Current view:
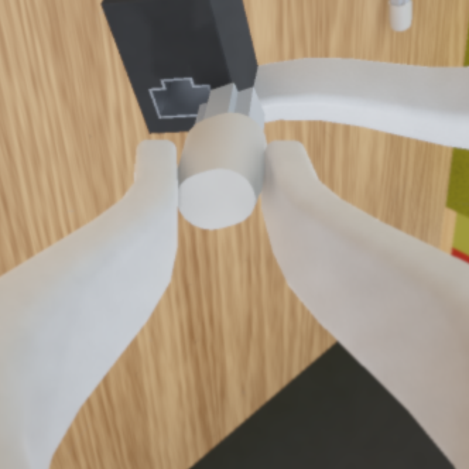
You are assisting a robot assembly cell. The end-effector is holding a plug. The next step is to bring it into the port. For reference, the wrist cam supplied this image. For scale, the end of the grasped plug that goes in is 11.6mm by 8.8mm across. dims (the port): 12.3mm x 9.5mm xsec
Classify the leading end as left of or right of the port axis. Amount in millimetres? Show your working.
Leading end at (232, 109), port at (183, 101)
Gap along the axis ≈ 3.8 mm
Pushed straight in, it lands at (235, 96)
Its miss has a component of 48.8 px right
Scale that way ≈ 4.78 px/mm
Offset = 48.8 / 4.78 = 10.2 mm
So: 10.2 mm right
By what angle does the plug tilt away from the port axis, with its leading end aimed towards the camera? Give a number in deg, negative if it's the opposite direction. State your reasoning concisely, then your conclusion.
Leading end at (232, 109)
30 mm back along its center line: (218, 185)
If it were straight, that would be at (206, 220)
The difference has a component of 31.6 px towards the camera
At about 3.69 px/mm, that's 31.6 / 3.69 = 8.6 mm
Its rear end leans asin(8.6 / 30) = 17° that way, so its leading end points away from the camera
So: -17
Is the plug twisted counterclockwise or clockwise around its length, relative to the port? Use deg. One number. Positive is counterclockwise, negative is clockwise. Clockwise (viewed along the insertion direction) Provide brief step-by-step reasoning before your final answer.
Across its leading end, its midline runs from (206, 117) to (259, 100)
Matched to the port, that would run from (204, 112) to (260, 105)
So it's rolled about 12° counterclockwise
So: +12
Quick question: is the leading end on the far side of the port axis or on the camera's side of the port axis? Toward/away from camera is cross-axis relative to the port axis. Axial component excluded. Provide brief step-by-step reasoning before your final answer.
Leading end at (232, 109), port at (183, 101)
Gap along the axis ≈ 3.8 mm
Pushed straight in, it lands at (235, 96)
Its miss has a component of 18.0 px towards the camera
Scale that way ≈ 3.53 px/mm
Offset = 18.0 / 3.53 = 5.1 mm
So: Camera's side
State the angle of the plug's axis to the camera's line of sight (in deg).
26
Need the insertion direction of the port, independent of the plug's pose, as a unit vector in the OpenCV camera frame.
[0.22, -0.71, 0.66]
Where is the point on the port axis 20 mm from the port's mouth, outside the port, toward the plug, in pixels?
(163, 169)
